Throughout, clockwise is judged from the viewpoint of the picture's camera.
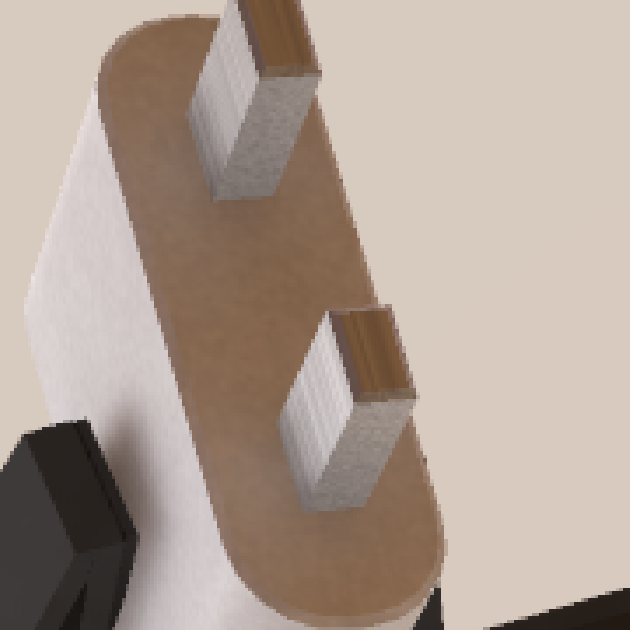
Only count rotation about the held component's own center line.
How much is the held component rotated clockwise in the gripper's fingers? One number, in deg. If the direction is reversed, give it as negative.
7
